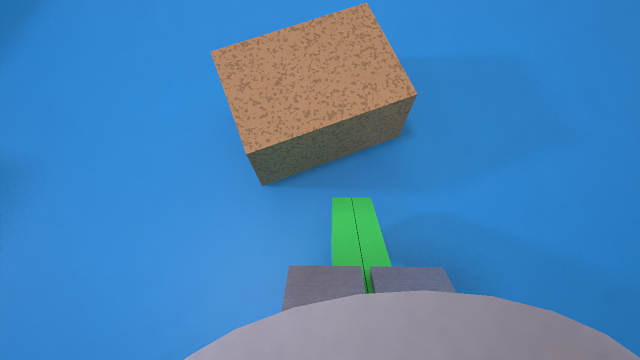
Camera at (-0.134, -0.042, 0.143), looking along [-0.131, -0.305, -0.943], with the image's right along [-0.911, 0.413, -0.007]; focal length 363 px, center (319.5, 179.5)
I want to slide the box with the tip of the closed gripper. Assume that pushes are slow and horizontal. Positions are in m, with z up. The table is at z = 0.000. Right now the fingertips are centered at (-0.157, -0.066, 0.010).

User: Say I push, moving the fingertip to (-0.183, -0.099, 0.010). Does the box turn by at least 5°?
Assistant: Yes
